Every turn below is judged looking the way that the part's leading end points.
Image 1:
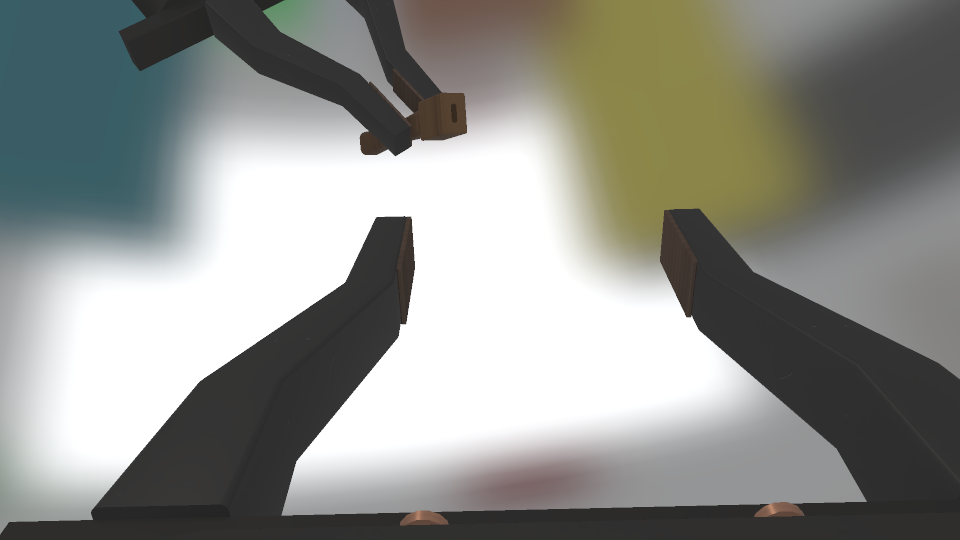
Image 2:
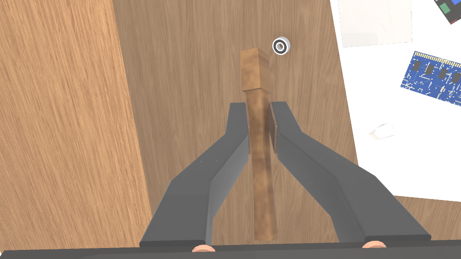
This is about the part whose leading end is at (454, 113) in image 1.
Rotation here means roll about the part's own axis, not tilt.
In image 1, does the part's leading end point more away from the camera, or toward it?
Toward
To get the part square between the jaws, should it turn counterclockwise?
No
